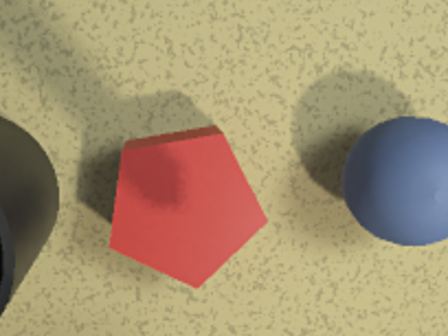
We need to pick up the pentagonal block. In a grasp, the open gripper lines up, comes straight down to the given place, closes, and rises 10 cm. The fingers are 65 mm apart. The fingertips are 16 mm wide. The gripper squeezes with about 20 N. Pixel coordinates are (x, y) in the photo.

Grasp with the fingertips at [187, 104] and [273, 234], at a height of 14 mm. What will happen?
It's held firmly, and lifts cleanly.
